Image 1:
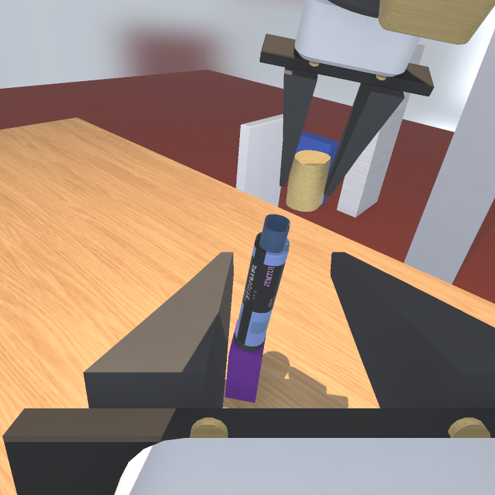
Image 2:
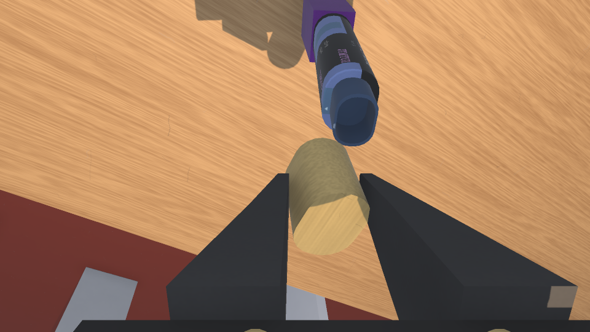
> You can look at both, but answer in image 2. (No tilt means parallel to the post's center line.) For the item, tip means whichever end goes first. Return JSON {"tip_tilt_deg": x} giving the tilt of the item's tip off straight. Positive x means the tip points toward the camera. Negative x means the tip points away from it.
{"tip_tilt_deg": 2}
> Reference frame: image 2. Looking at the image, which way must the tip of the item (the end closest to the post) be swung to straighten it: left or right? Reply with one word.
right
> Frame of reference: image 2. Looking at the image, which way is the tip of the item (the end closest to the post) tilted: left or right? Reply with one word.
left
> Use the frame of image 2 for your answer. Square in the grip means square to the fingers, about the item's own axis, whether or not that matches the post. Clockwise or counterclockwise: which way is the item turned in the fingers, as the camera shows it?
clockwise
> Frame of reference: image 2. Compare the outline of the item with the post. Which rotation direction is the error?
Clockwise
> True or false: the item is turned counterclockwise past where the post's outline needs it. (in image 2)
False
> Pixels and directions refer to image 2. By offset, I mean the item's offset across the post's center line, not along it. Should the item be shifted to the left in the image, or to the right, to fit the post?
It should be shifted to the right.
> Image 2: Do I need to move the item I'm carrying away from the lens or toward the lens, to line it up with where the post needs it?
I need to move it toward the lens.
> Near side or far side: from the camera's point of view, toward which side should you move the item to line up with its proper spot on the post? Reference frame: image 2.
Near side
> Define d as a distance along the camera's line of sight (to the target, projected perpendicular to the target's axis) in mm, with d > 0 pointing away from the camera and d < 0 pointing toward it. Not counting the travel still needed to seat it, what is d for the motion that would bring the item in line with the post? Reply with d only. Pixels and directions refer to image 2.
-11.4
